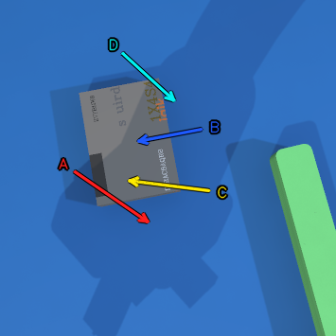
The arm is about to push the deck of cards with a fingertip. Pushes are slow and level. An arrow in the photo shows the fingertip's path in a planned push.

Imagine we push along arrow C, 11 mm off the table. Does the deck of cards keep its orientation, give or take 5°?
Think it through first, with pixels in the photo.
The push goes from (208, 190) to (129, 180).
In the photo, it goes mostly left.
The center of mass is at (130, 142).
The push's line passes below the center of mass.
Pushing left, below the center of mass, turns it clockwise.
Answer: No
